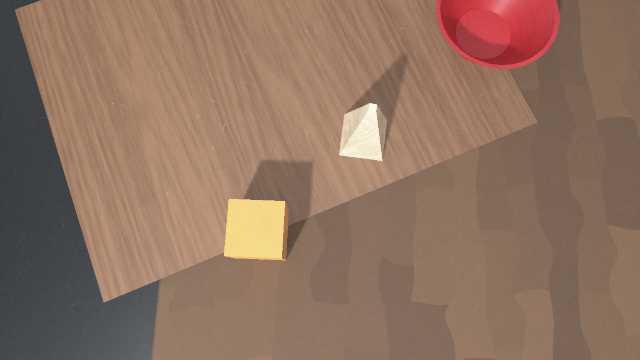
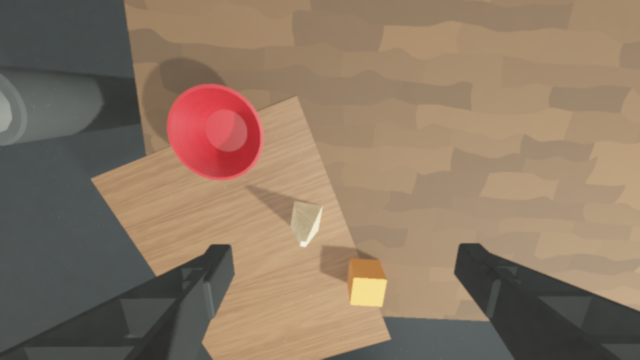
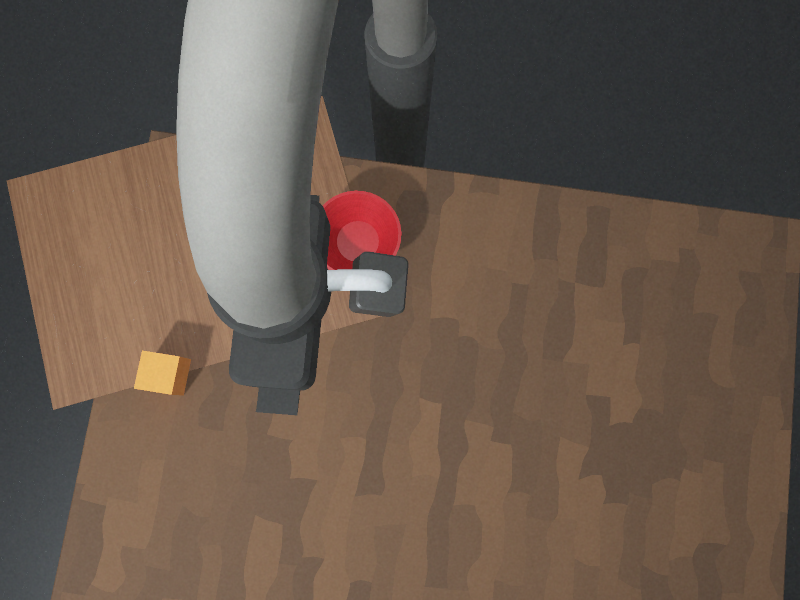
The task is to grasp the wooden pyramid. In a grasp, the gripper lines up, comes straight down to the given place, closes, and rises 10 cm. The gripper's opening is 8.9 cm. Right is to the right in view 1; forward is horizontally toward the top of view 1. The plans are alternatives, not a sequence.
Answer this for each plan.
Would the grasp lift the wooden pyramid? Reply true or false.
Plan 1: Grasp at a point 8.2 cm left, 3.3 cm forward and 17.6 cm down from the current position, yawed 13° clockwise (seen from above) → true
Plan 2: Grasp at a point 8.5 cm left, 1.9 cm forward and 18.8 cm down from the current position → true
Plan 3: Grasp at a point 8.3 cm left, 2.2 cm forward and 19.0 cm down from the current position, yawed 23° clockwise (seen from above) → true
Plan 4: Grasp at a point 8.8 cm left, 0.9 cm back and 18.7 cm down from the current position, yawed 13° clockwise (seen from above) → false
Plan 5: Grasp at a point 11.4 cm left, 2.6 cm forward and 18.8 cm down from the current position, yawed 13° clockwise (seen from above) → false
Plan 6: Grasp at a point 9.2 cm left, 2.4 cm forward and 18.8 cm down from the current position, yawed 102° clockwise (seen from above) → true
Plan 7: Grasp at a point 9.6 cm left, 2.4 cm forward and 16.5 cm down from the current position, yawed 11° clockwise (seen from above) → true
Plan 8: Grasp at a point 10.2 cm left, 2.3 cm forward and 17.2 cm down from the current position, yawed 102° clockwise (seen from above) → true
